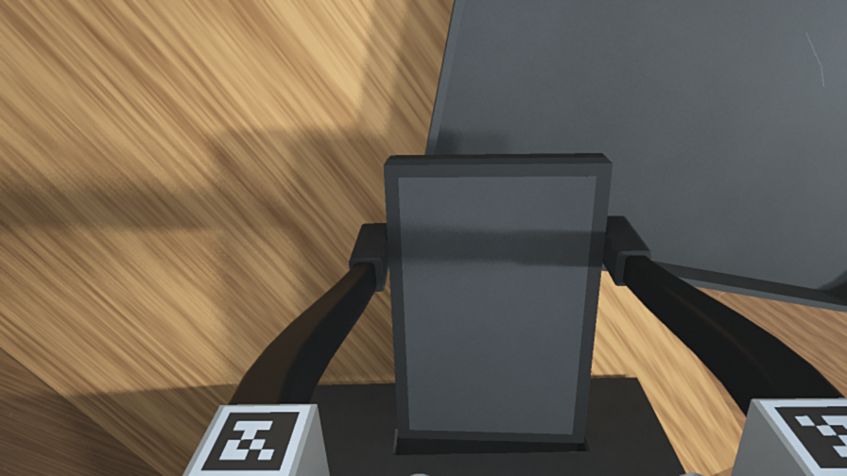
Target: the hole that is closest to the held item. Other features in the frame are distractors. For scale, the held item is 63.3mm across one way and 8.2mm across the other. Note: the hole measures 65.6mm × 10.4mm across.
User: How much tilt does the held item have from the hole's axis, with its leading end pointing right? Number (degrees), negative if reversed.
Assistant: -1
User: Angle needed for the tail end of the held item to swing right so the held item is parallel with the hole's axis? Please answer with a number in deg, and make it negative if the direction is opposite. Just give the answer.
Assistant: -1
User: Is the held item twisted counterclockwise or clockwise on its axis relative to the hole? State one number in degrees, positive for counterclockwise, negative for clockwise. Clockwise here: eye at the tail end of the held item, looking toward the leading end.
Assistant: -3
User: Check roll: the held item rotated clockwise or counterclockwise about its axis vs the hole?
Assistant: Clockwise
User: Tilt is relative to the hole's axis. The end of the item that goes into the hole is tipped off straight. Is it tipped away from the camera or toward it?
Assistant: toward
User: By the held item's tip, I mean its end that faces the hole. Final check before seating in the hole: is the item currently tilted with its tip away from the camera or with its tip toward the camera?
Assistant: It is tilted with its tip 4° toward the camera.
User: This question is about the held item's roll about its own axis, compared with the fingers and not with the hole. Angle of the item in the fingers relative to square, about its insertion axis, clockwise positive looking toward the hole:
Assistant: +2°
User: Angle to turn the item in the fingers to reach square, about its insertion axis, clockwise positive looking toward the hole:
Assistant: -2°
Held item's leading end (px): x=489, y=435
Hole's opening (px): x=489, y=439
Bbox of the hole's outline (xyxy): [395, 426, 586, 453]
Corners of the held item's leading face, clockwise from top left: x=404, y=427, x=575, y=432, x=578, y=443, x=402, y=438
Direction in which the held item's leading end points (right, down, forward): [0.03, 0.93, 0.37]
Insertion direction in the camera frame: [0.05, 0.90, 0.43]
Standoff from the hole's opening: 2.0 mm
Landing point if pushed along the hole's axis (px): x=489, y=439
